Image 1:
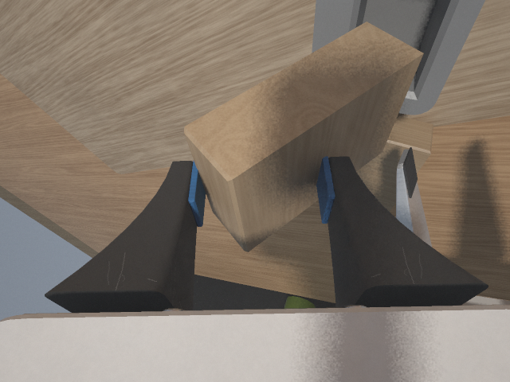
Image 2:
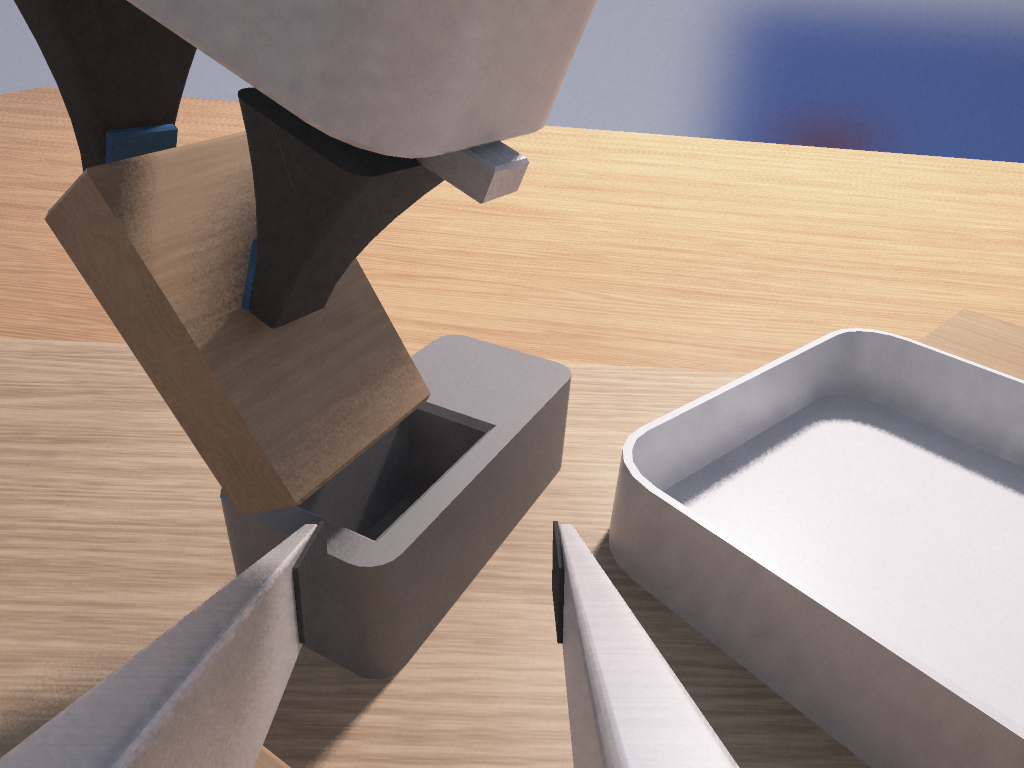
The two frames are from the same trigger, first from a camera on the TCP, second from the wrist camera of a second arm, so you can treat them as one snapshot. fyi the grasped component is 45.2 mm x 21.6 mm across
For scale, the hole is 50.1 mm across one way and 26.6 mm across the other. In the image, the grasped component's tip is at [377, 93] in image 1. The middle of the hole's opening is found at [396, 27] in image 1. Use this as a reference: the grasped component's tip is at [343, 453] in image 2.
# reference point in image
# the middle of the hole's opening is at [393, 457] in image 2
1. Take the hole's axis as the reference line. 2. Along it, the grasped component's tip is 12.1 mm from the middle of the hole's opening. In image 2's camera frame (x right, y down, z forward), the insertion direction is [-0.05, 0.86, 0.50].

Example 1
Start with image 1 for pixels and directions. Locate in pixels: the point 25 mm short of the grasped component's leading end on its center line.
[326, 127]
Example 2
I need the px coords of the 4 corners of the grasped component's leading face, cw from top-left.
[370, 24], [421, 53], [382, 147], [346, 120]
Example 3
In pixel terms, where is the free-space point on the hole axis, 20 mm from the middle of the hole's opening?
[388, 62]
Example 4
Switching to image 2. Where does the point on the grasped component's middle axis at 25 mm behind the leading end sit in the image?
[285, 357]
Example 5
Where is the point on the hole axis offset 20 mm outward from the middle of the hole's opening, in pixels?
[390, 390]
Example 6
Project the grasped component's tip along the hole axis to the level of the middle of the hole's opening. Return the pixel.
[347, 495]
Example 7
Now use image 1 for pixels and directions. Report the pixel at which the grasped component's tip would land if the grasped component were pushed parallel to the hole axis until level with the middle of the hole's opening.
[382, 73]
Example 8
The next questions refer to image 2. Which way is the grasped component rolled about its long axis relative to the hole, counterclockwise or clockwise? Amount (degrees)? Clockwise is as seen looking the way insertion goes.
2° clockwise
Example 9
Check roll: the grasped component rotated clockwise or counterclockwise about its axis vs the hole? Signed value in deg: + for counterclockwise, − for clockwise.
-2
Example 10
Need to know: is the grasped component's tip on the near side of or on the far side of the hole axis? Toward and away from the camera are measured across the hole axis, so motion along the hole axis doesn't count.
Near side
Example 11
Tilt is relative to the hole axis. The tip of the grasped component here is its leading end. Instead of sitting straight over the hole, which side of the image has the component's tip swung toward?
Right
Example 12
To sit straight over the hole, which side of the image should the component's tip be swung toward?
Left
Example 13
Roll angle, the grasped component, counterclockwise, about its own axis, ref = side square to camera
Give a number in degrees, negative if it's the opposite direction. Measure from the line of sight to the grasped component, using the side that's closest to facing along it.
35
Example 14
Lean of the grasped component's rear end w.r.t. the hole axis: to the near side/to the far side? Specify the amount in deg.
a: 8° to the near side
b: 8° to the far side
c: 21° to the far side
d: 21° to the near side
c
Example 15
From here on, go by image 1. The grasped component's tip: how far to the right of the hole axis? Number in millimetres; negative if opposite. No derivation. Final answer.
-1.1
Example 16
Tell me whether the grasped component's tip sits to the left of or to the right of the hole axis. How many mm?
1.1 mm left
